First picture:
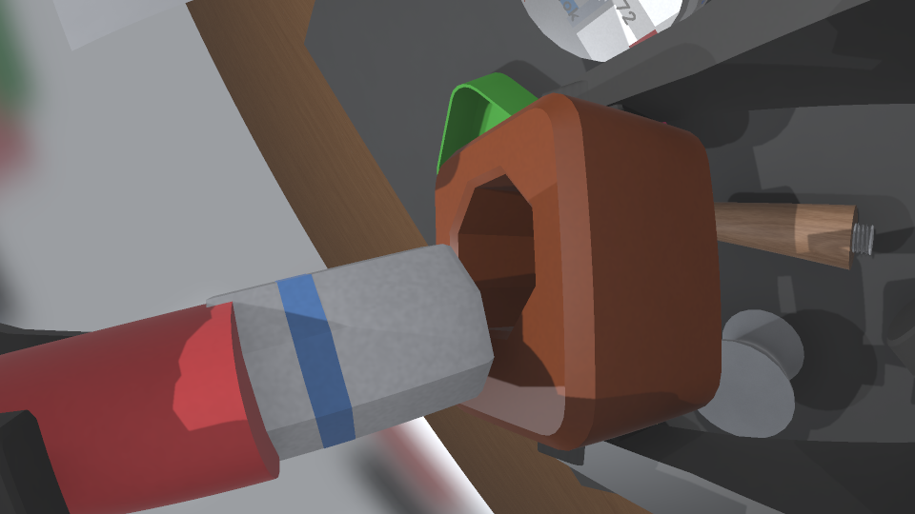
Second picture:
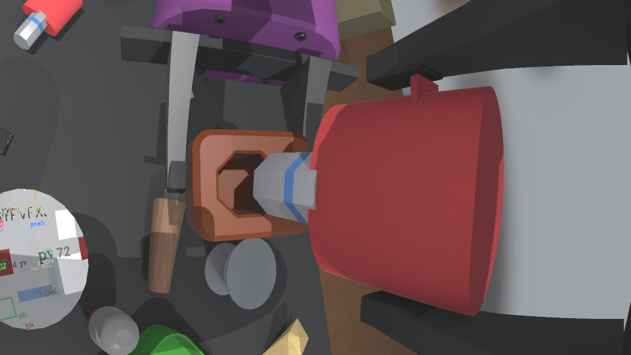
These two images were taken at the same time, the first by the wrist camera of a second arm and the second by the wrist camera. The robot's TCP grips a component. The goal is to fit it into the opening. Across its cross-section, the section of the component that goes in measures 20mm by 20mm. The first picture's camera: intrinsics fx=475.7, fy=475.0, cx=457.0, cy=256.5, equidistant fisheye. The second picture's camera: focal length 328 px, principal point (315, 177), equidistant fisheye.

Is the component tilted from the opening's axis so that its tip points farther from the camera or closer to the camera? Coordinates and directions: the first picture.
Closer

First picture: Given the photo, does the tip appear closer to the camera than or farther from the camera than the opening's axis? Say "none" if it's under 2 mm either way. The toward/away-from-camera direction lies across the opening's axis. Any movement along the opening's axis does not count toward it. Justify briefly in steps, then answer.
The first picture: tip at (454, 317), opening at (485, 254)
The second picture: tip at (277, 183), opening at (249, 183)
Let g be the gap along the axis, d the offset away from the first picture's camera, and s the offset downward in the first picture
s ≈ 8.5 mm
In the first picture it looks 4.0 mm out along the axis: 0.87 g + 0.49 d - 0.04 s = 4.0
In the second picture it looks 0.0 mm across the axis (down is positive): 1.0 d = 0.0
Solving: g = 5.0 mm, d = 0.0 mm
Final answer: none

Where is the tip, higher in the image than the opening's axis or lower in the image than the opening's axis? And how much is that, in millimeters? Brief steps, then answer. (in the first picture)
Tip at (454, 317), opening at (485, 254)
Gap along the axis ≈ 4.9 mm
Pushed straight in, it lands at (487, 316)
Its miss has a component of 61.9 px down in the image
Scale that way ≈ 7.27 px/mm
Offset = 61.9 / 7.27 = 8.5 mm
Final answer: 8.5 mm lower
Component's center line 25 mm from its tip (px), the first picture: (268, 369)
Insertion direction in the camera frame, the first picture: [0.90, 0.01, 0.44]
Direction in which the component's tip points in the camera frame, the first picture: [0.89, -0.22, 0.39]
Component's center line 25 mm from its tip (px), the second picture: (329, 189)
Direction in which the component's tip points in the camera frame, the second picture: [-0.67, -0.04, 0.74]
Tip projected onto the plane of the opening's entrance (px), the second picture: (272, 183)

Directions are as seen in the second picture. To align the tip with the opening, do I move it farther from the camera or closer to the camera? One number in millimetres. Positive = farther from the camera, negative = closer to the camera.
-8.5

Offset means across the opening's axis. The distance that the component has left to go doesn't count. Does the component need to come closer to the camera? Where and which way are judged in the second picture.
Yes.
